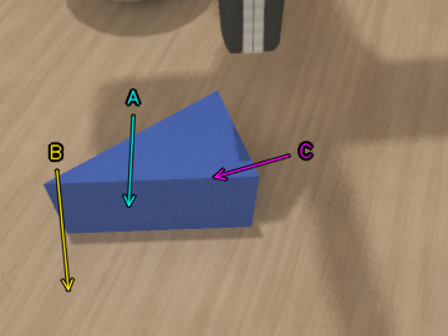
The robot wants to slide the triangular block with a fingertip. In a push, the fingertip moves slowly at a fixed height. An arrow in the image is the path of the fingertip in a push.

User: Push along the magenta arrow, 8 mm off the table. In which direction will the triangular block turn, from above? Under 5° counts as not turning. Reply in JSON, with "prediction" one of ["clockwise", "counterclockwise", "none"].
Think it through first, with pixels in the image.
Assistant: The push goes from [288, 155] to [214, 177].
In the image, it goes mostly left.
The center of mass is at [177, 176]. Projected to the push's height, it's at [178, 188].
The push's line passes through the center of mass.
Pushing left, through the center of mass, slides it with almost no turn.
Answer: {"prediction": "none"}
